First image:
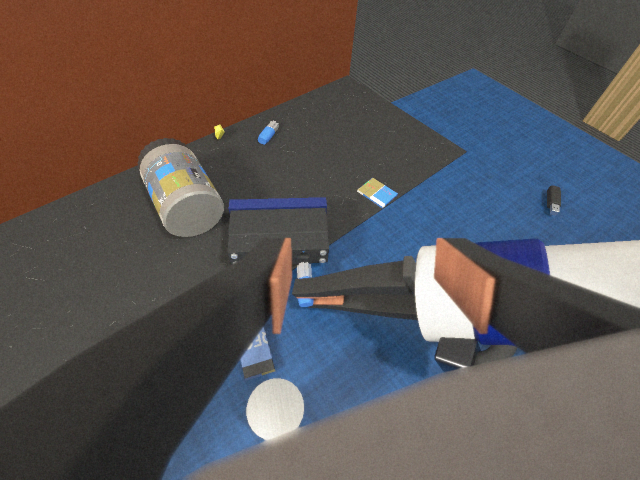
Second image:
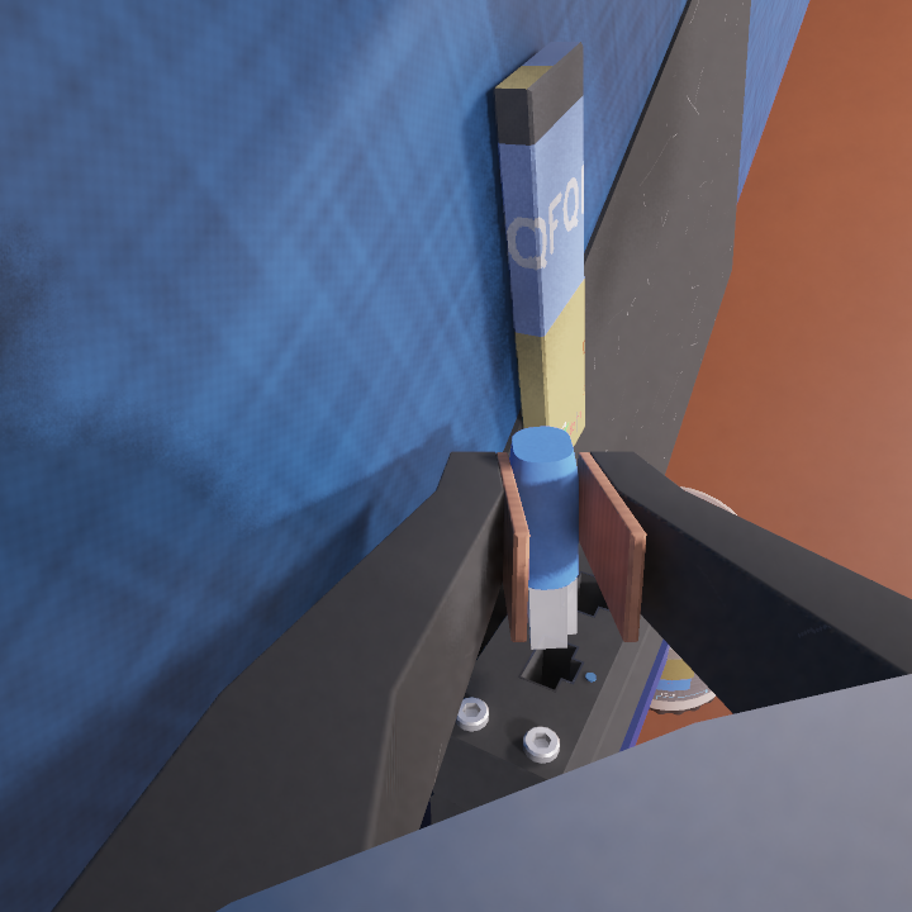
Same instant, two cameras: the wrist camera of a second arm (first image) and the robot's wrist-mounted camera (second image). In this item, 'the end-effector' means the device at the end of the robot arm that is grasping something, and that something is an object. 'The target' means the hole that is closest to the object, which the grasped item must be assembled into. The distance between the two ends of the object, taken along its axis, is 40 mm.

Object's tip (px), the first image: (303, 264)
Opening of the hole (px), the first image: (303, 256)
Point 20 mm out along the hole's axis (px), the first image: (304, 274)
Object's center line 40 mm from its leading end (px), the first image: (306, 304)
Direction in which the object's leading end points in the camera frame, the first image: [-0.07, -0.85, 0.53]
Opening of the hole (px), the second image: (549, 661)
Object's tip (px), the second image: (545, 627)
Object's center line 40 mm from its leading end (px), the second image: (542, 443)
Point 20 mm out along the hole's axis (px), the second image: (555, 584)
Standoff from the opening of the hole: 8.8 mm
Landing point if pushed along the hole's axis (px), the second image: (543, 659)
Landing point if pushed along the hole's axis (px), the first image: (303, 257)
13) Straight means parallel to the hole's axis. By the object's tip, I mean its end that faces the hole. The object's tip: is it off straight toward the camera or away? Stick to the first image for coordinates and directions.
Toward, by 4°.
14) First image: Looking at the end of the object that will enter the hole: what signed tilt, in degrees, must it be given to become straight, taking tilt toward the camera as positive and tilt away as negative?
-4°
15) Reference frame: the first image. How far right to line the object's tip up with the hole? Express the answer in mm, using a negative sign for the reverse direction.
0.0
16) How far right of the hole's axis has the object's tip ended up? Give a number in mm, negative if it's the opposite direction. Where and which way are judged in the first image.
0.0
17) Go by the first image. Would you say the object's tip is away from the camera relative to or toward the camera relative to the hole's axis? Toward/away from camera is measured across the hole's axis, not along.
Away
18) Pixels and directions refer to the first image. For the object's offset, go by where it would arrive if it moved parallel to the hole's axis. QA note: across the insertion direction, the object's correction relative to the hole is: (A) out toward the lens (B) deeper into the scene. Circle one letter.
A
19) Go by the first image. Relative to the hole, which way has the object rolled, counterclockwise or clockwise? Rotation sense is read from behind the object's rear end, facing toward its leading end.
Counterclockwise
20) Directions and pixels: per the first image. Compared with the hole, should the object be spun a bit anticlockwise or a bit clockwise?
clockwise
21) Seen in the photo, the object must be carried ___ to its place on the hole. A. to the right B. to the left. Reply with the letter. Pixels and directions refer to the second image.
A
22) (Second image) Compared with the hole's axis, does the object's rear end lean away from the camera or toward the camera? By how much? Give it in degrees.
Away, 1°
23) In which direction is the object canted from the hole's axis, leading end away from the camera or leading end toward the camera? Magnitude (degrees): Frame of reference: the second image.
Toward, 1°
